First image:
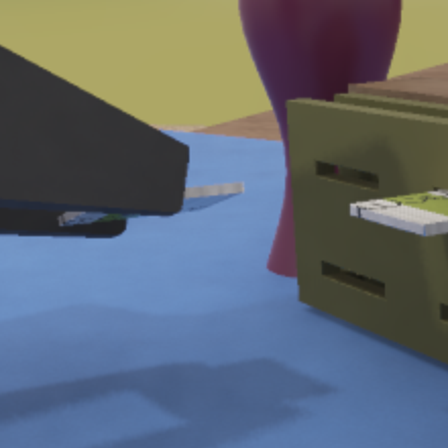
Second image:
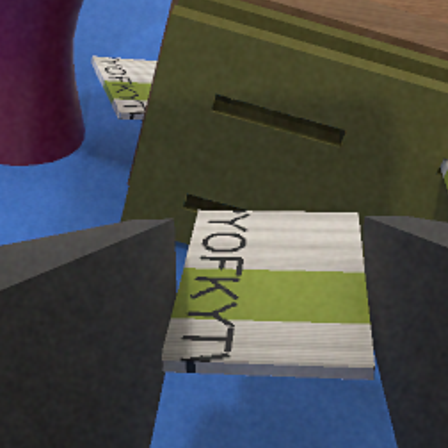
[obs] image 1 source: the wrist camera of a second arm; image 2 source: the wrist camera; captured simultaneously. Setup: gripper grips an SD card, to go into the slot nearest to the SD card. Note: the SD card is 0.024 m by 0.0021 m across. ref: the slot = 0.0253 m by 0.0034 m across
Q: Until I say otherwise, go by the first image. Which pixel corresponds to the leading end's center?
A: (220, 196)

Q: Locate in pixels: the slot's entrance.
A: (345, 175)

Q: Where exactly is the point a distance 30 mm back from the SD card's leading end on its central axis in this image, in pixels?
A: (84, 211)

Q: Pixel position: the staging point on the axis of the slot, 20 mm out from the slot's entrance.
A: (263, 187)

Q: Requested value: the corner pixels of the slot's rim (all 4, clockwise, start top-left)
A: (315, 161), (377, 175), (378, 191), (316, 175)

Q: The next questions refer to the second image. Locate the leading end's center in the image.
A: (277, 216)

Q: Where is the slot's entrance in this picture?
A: (279, 121)

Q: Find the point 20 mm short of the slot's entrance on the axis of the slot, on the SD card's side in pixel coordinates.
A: (276, 176)

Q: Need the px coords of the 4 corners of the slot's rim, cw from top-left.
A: (216, 94), (346, 131), (340, 146), (211, 110)

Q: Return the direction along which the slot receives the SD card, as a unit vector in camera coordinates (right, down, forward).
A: [0.07, -0.45, 0.89]

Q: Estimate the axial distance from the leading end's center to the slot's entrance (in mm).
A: 30 mm

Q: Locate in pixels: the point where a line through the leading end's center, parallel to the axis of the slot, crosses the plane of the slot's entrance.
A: (281, 124)

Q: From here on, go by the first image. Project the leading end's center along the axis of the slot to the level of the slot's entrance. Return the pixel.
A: (347, 178)

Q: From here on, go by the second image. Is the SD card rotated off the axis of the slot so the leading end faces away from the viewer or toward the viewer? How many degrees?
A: Away, 2°

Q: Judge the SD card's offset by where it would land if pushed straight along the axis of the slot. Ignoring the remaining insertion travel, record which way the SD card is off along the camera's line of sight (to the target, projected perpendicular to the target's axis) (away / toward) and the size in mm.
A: Away, 1 mm

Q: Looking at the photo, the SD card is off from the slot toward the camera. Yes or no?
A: No

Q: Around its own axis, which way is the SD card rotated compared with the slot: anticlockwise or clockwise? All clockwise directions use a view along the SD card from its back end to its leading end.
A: Anticlockwise

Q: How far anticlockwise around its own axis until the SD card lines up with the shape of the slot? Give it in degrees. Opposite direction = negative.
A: -18
